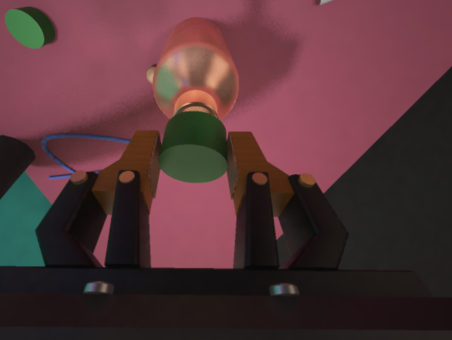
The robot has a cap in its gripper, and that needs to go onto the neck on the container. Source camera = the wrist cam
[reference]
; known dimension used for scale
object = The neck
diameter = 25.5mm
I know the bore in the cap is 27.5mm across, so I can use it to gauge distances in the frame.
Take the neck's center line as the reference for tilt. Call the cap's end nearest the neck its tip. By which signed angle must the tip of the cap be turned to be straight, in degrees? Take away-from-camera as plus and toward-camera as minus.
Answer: +10°
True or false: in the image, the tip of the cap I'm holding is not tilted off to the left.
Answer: True
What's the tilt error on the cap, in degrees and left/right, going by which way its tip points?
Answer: 4° right
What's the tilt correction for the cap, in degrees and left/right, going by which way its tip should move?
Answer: 4° left
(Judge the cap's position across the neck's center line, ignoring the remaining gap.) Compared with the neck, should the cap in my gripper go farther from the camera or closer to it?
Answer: It should go farther from the camera.
